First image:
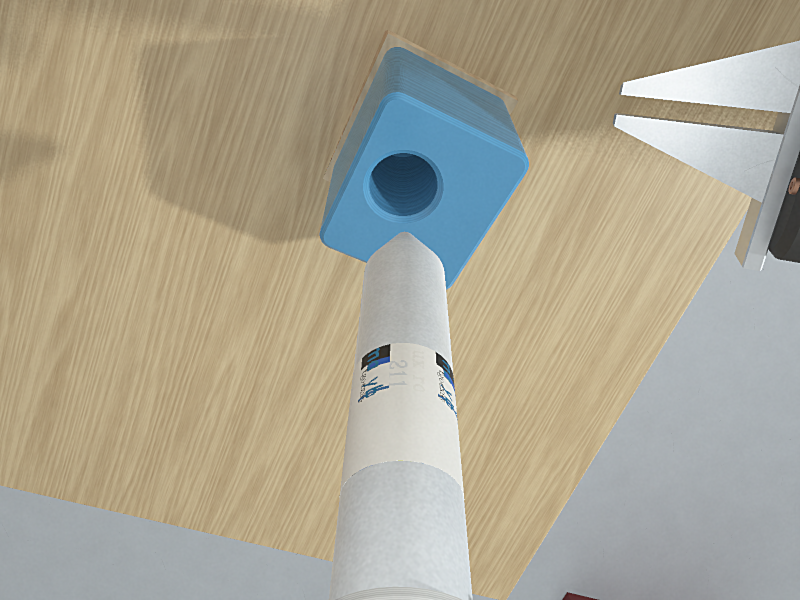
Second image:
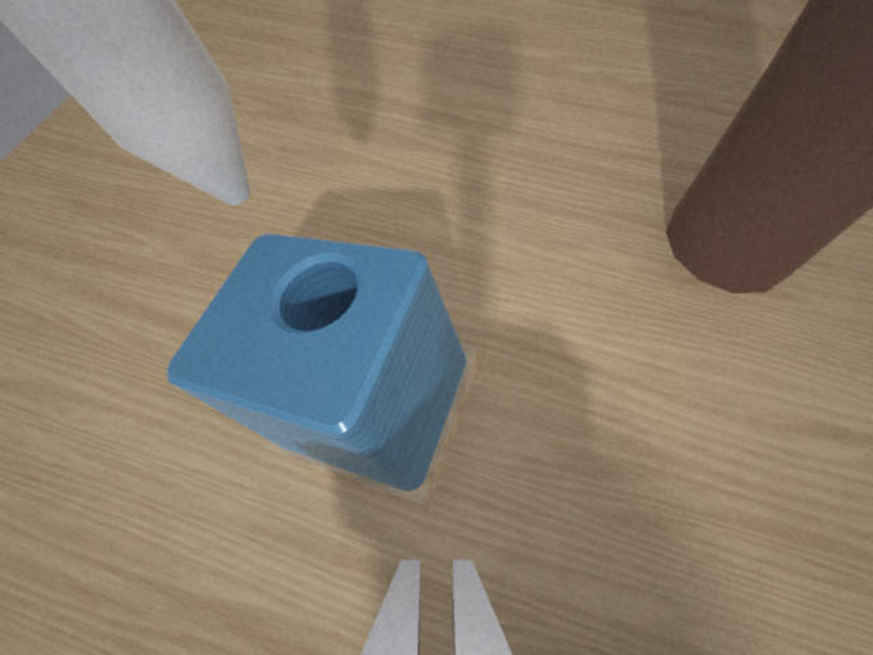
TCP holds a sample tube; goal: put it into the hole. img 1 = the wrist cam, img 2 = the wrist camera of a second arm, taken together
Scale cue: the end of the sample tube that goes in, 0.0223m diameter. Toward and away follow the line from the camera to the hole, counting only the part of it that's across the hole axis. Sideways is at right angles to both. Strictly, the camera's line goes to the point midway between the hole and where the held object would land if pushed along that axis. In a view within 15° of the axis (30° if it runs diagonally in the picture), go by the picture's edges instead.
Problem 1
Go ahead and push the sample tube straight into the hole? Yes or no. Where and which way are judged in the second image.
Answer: Yes. It's lined up and straight, so push it straight in.
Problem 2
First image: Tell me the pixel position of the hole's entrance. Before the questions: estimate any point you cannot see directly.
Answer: (403, 188)
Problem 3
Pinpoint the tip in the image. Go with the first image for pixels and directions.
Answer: (404, 239)
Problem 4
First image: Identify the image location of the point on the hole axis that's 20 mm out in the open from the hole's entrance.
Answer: (403, 215)
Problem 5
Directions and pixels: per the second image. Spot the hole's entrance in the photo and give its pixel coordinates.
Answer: (314, 290)
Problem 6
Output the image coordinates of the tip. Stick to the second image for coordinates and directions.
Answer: (239, 196)
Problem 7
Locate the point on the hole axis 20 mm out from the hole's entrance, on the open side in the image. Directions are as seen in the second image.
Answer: (277, 243)
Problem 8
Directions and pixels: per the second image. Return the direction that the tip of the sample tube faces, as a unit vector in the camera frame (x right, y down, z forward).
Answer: [0.25, 0.53, 0.81]
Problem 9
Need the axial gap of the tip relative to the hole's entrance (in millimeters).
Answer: 36 mm
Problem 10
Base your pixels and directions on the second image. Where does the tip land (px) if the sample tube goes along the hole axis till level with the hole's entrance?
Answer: (314, 291)
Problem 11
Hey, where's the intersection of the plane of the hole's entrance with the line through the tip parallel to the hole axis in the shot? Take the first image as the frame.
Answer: (404, 188)
